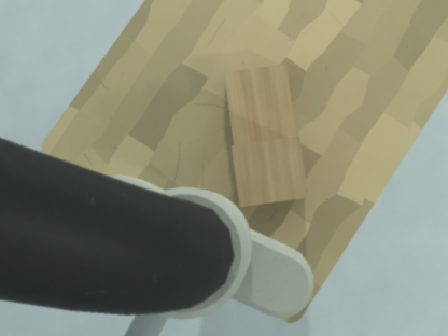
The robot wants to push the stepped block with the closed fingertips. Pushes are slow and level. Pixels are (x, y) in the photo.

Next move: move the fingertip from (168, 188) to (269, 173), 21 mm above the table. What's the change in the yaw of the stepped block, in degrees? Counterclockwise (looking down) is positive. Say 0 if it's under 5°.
32
